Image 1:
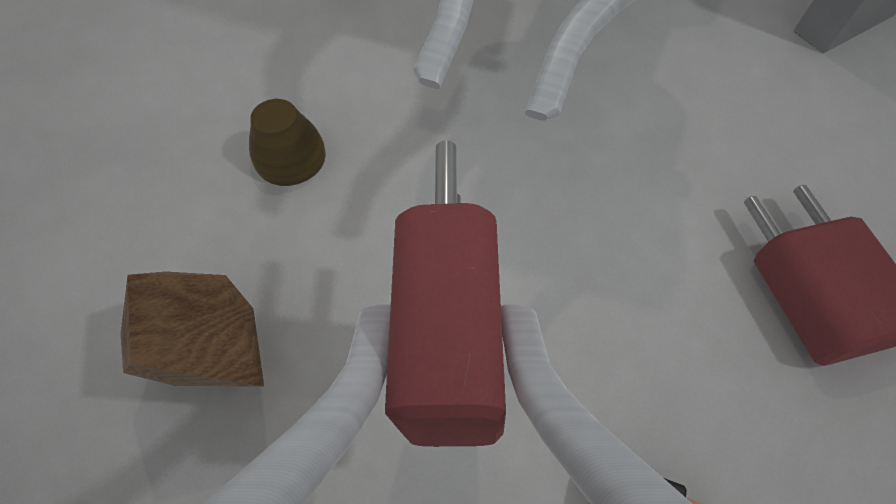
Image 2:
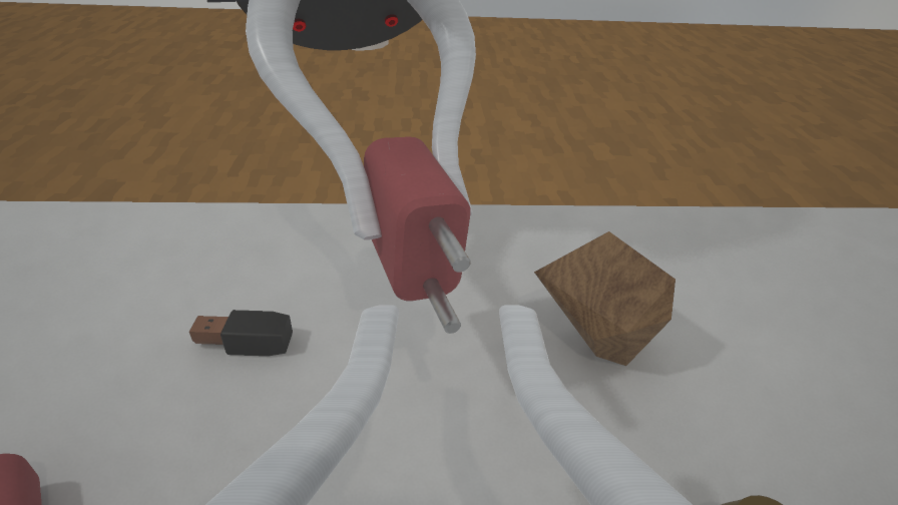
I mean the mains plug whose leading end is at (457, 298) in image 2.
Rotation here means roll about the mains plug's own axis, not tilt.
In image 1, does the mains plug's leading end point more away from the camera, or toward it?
Away

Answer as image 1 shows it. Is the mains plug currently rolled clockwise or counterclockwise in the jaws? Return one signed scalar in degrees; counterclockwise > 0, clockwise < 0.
+4

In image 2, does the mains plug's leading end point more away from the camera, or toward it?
Toward

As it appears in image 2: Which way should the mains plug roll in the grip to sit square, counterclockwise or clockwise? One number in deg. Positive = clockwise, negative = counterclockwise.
-4
